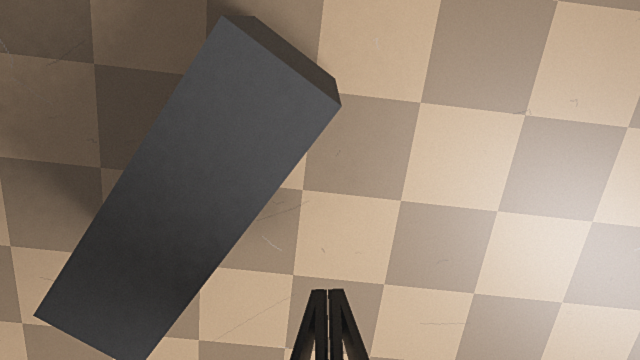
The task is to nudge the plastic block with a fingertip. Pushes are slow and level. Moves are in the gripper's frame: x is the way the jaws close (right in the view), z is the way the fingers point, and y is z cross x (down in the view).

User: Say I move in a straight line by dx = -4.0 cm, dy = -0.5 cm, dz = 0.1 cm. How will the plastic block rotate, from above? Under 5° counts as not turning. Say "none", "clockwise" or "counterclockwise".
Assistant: clockwise
